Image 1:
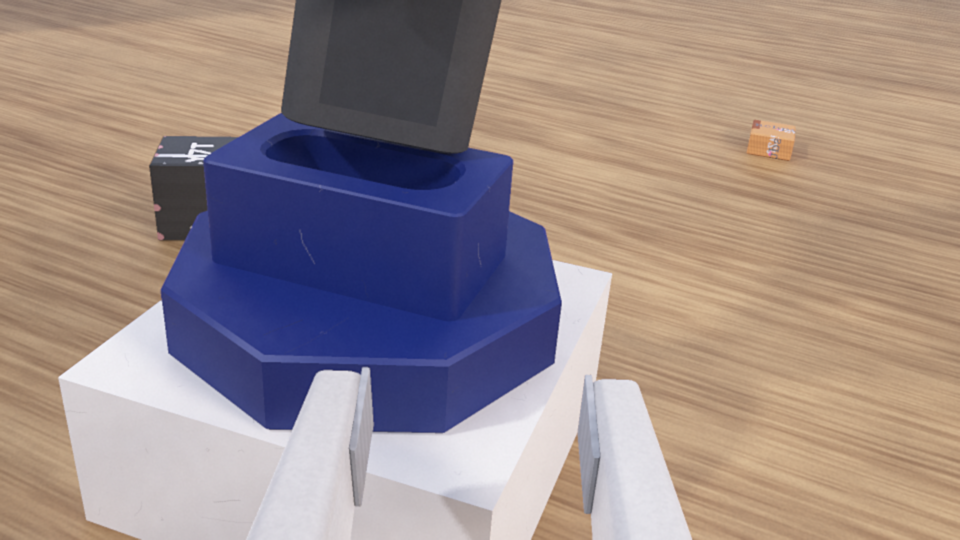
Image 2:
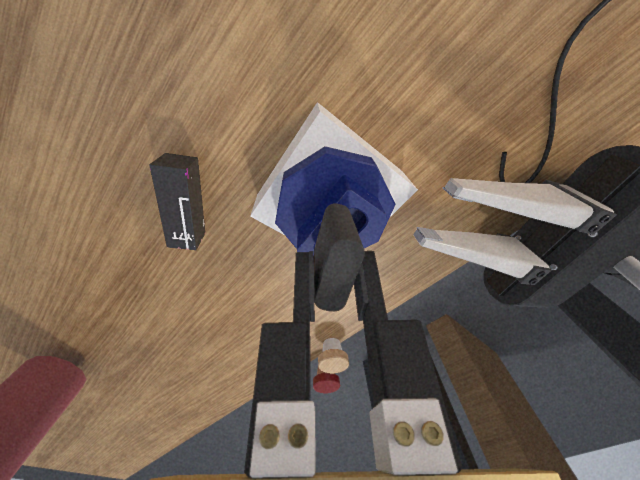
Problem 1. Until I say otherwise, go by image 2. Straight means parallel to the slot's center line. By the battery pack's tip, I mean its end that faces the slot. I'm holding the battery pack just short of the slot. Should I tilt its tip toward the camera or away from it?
Toward the camera.
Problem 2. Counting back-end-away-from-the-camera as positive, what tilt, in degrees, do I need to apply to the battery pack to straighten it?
10 degrees
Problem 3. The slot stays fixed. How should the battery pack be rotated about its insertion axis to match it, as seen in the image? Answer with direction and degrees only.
clockwise 22 degrees
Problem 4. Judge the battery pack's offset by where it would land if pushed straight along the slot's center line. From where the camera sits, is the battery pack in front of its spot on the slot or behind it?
in front
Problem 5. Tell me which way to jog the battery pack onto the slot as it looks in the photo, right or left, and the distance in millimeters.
Right, 5 millimeters
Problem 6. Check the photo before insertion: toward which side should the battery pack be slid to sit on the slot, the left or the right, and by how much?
The right, 5 mm
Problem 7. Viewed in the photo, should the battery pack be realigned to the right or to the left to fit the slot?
Right
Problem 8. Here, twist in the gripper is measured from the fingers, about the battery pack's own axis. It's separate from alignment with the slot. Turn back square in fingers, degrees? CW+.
-15°
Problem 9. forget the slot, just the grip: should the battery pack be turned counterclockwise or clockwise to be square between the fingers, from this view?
counterclockwise
